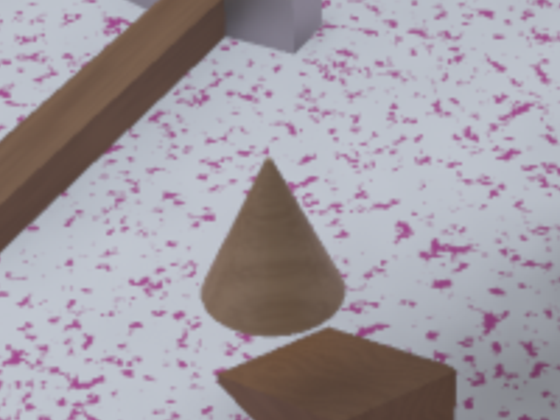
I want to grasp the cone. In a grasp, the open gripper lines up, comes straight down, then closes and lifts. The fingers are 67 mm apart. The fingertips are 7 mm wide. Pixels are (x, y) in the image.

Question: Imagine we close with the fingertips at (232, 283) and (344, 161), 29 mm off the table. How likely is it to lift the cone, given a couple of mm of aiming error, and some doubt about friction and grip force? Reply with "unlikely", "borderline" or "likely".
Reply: borderline
